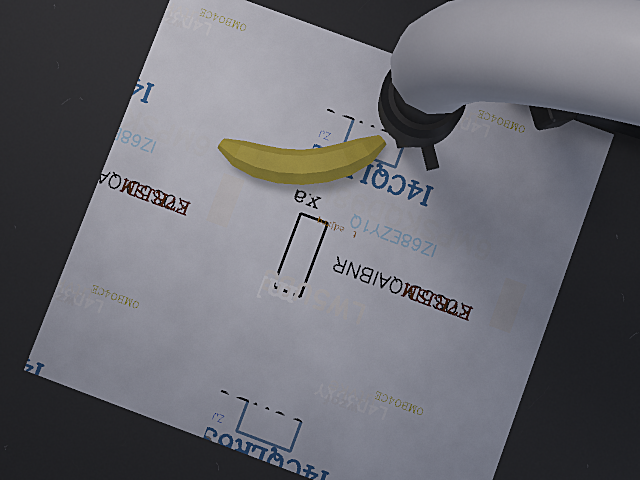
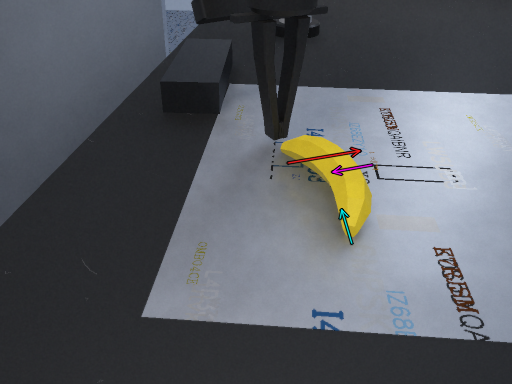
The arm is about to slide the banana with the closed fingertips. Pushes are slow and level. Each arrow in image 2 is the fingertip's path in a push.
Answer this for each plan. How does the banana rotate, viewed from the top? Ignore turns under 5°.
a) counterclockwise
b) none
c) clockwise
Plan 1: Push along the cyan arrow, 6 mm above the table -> b
